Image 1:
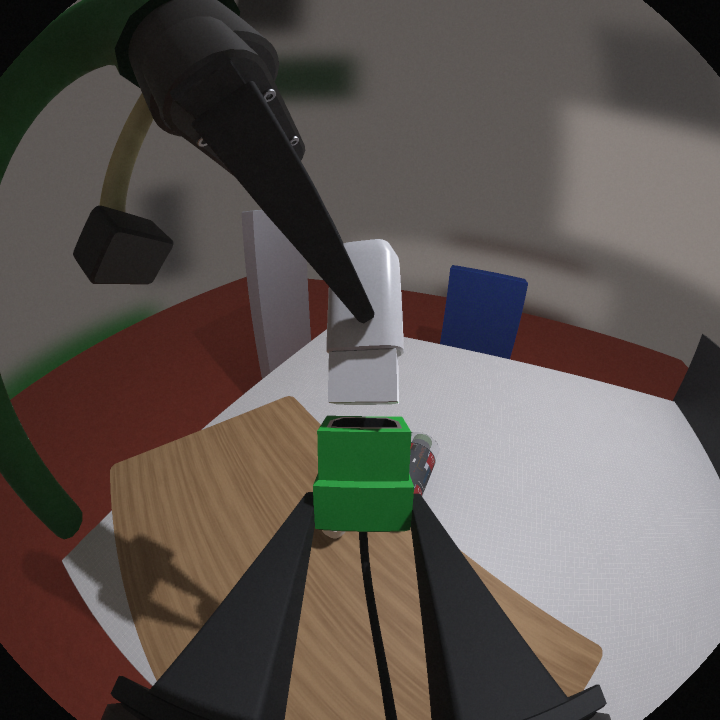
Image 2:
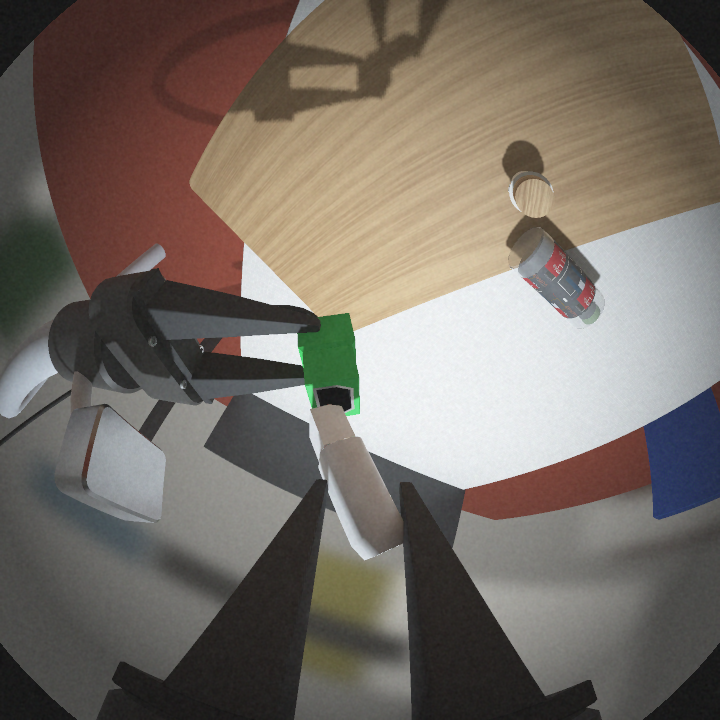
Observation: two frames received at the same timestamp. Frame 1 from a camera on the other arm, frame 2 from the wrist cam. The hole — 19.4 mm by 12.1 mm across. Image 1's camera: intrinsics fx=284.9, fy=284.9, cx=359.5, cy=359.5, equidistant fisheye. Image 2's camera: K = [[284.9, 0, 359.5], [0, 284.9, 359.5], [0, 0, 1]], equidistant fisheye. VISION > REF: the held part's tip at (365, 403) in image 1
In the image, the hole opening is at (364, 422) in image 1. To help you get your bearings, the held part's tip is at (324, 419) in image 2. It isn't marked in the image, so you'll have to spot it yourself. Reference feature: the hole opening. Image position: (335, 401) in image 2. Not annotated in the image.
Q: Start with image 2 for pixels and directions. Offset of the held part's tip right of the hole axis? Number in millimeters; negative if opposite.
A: -4.9
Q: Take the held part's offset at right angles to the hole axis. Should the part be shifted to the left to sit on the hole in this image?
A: No
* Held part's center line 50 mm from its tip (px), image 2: (382, 547)
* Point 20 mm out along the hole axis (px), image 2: (342, 449)
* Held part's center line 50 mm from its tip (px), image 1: (365, 253)
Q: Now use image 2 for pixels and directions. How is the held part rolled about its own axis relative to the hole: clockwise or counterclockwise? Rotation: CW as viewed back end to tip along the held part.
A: Clockwise
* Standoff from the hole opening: 6.8 mm
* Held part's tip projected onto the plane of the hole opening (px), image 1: (365, 426)
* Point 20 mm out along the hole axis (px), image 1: (365, 358)
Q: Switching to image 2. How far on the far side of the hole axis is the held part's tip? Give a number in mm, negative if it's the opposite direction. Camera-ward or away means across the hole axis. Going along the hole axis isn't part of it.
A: 0.4
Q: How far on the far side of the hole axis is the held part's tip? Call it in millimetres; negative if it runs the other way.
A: 0.4
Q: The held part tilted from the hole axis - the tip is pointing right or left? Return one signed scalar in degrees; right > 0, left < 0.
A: -13
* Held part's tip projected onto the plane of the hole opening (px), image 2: (322, 404)
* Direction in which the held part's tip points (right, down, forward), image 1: [0.00, 0.98, -0.21]
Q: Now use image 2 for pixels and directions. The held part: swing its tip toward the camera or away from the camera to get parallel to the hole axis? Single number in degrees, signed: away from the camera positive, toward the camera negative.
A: -1
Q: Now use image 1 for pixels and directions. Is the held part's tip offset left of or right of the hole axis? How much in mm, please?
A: Right, 0.3 mm
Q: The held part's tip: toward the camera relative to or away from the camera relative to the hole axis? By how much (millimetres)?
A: Toward, 4.9 mm
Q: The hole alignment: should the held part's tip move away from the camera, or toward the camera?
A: Away
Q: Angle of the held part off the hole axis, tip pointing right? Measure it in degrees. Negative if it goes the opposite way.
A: 1
